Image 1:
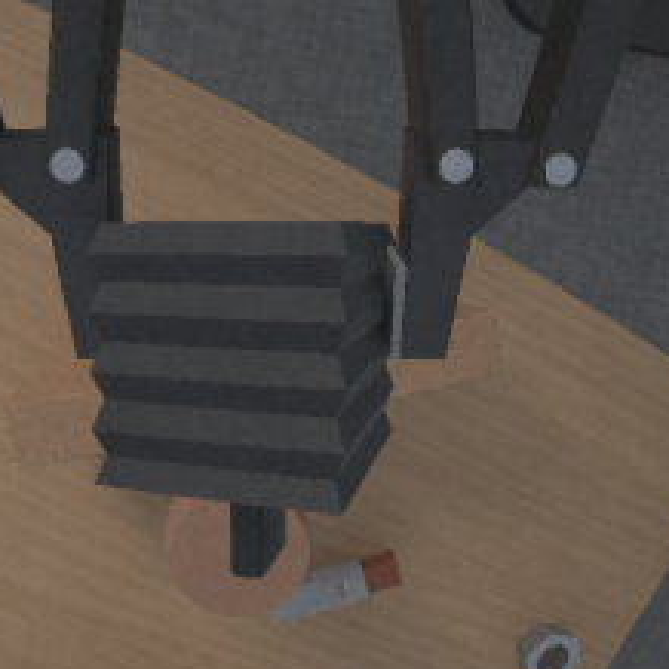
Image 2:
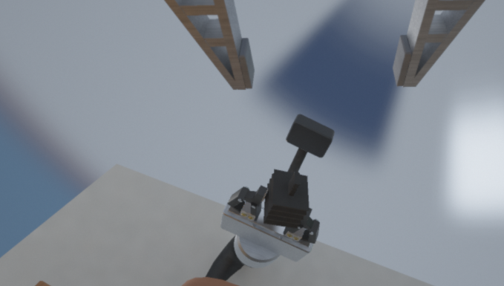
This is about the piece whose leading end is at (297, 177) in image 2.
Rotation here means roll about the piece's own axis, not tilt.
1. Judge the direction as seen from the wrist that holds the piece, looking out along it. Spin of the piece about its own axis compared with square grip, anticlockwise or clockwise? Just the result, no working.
Clockwise
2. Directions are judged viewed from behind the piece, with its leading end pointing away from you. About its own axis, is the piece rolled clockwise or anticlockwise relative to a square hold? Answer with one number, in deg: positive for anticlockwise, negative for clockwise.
-18
